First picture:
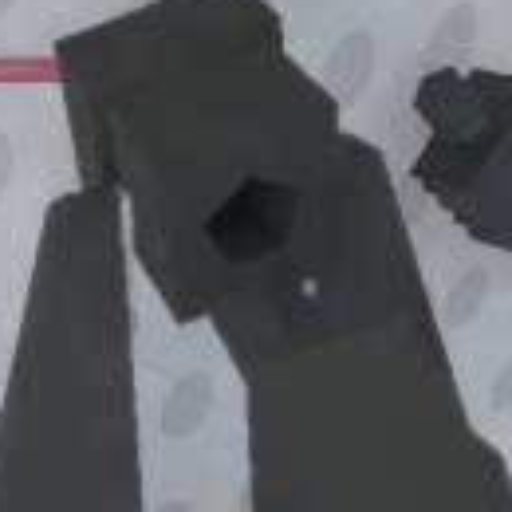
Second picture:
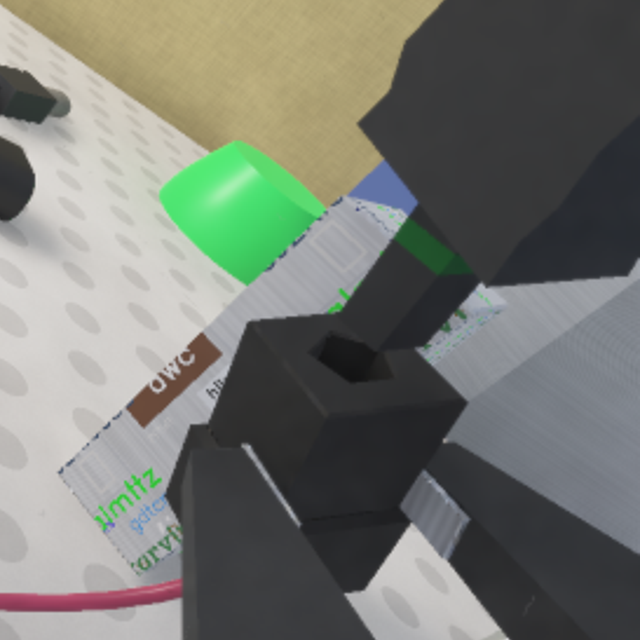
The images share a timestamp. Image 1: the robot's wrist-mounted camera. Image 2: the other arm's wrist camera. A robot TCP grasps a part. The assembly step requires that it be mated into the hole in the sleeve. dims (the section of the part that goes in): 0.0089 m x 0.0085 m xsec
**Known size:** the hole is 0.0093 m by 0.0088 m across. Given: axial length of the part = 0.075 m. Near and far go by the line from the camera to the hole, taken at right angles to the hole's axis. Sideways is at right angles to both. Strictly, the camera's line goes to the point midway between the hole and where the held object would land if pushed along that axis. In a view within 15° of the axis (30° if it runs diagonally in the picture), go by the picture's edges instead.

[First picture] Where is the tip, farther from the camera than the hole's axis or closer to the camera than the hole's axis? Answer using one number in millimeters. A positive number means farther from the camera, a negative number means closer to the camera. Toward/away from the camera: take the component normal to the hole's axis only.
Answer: 2.6

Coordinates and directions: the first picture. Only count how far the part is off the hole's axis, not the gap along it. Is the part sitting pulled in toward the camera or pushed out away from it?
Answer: Pushed out away from the camera, 2.6 mm.

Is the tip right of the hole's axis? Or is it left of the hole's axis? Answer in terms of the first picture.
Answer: Left

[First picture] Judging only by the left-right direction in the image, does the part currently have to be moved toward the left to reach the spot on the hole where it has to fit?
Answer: No

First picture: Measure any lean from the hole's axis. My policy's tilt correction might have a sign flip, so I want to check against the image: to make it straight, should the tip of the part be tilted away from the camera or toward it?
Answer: The tip should be tilted away from the camera.

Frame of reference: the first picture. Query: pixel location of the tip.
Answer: x=254, y=311

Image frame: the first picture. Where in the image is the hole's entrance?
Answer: x=255, y=222

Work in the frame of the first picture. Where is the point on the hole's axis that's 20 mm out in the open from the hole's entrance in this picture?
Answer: x=333, y=320

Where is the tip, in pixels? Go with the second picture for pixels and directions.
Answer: x=380, y=324

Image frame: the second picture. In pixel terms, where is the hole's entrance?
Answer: x=353, y=357

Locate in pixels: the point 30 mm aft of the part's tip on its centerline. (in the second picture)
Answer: x=590, y=58

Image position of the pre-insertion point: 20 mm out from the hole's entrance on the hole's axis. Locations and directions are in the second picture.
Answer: x=433, y=201

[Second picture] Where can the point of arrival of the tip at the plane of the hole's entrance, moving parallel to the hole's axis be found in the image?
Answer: x=348, y=383

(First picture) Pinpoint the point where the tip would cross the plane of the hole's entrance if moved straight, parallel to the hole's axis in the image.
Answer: x=226, y=271
